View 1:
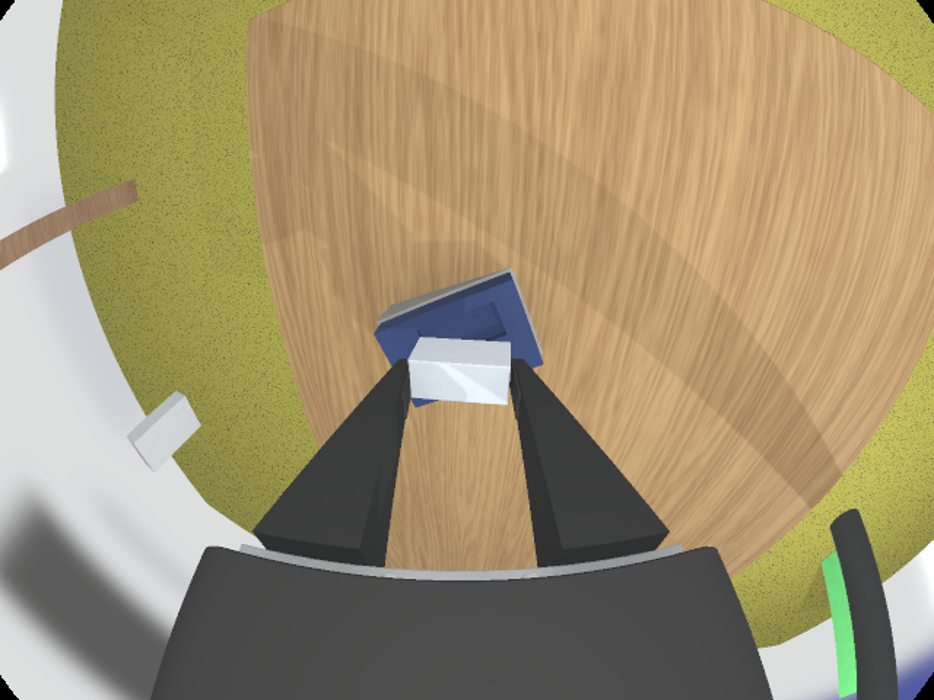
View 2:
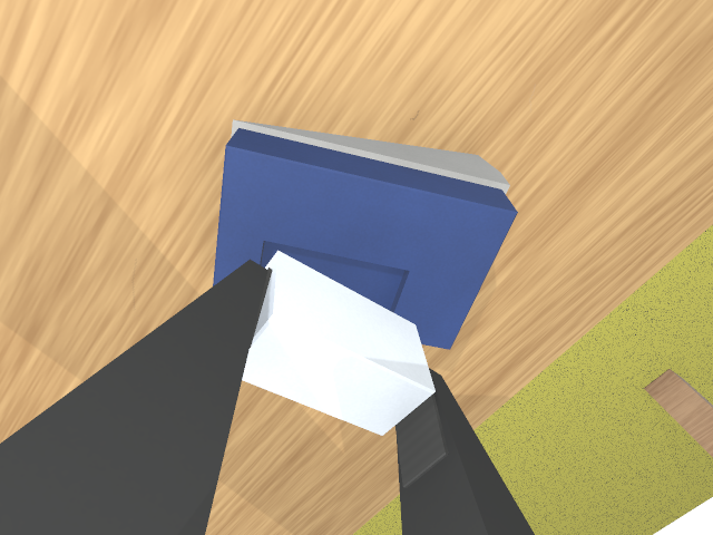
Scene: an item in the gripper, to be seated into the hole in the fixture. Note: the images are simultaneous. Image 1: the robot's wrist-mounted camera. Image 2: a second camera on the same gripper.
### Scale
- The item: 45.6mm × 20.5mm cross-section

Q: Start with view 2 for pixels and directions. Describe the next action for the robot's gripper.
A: Tilt the item's back end 5 degrees to the left, pivoting on its leading end. Roll it 23 degrees anticlockwise, as seen from its back end. Shift the item 0.005 m further from the camera. Then push it straight in.
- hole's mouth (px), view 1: (461, 332)
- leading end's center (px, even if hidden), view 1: (464, 357)
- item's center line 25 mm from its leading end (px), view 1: (458, 383)
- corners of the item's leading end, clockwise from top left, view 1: (421, 337), (509, 342), (507, 376), (423, 370)
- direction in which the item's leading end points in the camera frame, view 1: [0.12, -0.45, 0.88]
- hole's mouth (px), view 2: (330, 283)
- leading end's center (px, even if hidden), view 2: (329, 313)
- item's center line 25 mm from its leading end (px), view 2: (334, 384)
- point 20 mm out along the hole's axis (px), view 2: (327, 323)
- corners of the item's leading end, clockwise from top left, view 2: (278, 251), (412, 323), (370, 363), (240, 302)
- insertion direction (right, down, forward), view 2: [0.02, -0.55, 0.84]
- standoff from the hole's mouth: 0.021 m
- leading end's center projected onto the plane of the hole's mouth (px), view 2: (332, 271)
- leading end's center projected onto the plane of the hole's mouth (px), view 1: (465, 339)
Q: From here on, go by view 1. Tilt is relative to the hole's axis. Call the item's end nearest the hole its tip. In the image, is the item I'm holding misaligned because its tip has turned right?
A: Yes
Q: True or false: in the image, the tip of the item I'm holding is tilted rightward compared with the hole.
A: True
